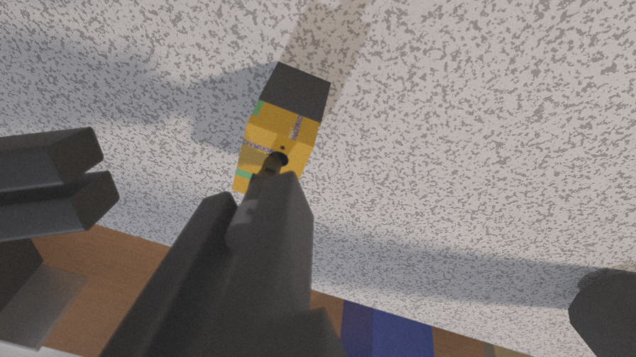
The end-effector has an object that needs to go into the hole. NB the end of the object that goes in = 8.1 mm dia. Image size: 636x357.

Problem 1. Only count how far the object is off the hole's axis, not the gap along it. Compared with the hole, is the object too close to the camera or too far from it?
Too far
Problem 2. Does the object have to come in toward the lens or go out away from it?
in
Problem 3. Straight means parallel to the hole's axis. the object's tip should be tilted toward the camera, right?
yes
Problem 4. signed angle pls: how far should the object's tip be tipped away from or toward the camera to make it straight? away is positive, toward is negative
-20°
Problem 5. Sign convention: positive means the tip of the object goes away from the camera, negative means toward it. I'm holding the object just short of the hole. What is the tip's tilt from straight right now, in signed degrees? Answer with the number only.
20
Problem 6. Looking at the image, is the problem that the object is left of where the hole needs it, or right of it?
It's left of it.
